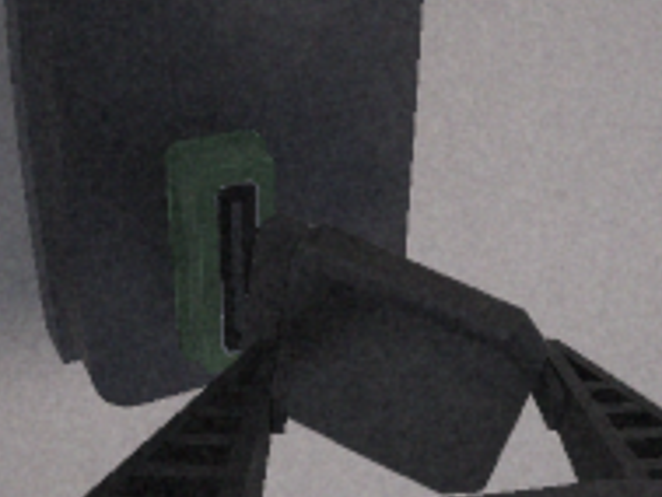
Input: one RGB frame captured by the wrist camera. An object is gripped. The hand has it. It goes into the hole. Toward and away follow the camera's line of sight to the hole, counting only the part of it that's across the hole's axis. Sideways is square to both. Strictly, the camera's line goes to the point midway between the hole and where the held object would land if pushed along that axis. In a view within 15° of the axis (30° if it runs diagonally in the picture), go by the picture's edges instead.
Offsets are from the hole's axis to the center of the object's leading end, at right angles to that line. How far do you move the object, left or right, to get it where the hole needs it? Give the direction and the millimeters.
1 mm right
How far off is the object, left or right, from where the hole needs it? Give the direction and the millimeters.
1 mm left
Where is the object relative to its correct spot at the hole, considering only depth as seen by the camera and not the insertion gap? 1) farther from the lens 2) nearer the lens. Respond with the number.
2
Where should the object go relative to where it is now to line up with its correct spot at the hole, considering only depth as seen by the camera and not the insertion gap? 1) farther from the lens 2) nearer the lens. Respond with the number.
1
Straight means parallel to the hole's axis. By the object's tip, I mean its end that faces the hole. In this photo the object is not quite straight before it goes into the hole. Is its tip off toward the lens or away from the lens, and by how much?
Toward the lens, 29°
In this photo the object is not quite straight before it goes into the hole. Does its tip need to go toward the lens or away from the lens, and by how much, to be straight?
Away from the lens, 29°
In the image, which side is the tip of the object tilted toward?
Left
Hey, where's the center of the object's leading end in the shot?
x=255, y=300
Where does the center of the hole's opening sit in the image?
x=239, y=272
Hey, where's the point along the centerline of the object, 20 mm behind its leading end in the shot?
x=356, y=350
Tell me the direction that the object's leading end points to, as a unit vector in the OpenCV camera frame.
[-0.88, -0.38, 0.29]
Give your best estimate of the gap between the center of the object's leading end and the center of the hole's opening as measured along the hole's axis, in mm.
12
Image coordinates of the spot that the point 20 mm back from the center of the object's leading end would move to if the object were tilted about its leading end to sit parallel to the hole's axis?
x=310, y=360
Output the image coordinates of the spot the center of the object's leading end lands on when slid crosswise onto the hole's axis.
x=268, y=303
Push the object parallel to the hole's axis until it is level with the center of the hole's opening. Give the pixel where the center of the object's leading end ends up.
x=227, y=269
